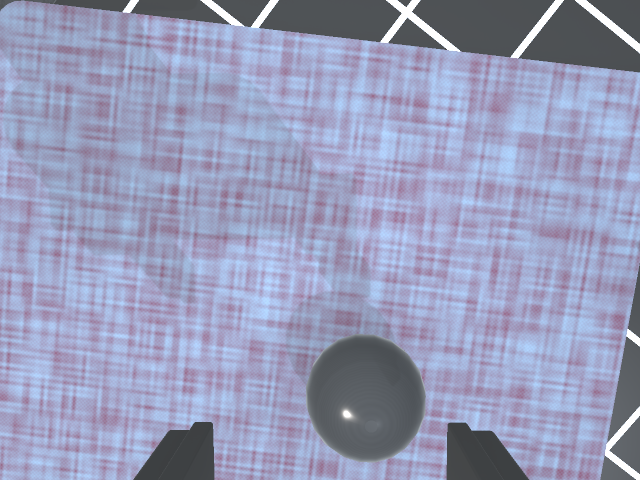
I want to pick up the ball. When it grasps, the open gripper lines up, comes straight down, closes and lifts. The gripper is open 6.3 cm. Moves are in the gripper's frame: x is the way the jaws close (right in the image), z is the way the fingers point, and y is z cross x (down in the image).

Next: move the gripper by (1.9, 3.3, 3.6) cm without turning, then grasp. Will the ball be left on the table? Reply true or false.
true
